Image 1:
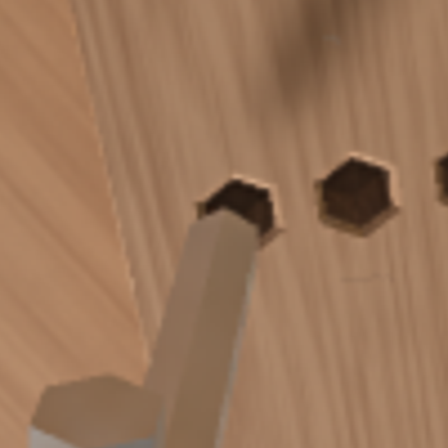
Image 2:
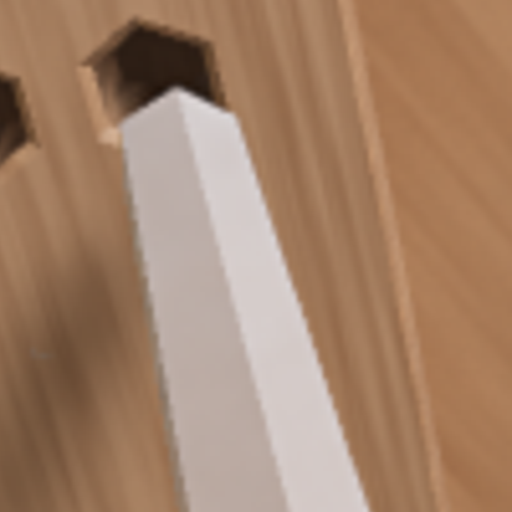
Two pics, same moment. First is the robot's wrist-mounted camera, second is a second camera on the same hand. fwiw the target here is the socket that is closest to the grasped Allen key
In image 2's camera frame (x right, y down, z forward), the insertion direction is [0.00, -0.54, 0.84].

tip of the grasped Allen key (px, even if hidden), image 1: (224,241)
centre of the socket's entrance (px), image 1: (240,216)
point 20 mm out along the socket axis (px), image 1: (250,286)
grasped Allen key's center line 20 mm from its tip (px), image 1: (204,323)
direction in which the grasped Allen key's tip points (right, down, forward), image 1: [0.16, -0.43, 0.89]
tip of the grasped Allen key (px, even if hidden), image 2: (178,148)
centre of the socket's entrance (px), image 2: (153,91)
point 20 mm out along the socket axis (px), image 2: (131,204)
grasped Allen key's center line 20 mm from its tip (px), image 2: (207,263)
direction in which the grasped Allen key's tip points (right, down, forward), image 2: [-0.16, -0.50, 0.85]
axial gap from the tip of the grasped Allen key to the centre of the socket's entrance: 9.2 mm
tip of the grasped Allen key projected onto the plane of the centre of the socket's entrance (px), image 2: (186,99)
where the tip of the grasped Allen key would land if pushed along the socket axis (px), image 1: (220,211)

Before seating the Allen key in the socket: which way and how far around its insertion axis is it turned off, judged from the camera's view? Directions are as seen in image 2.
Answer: clockwise 11°

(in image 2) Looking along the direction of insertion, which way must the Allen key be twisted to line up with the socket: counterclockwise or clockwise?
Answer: counterclockwise

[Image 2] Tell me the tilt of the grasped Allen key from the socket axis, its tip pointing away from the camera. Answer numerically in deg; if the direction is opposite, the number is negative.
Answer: 4

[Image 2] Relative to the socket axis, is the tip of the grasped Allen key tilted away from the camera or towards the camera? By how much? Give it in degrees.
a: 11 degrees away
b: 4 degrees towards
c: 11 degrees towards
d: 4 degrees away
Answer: d

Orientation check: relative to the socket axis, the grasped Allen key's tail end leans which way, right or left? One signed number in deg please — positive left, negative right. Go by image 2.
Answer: -8
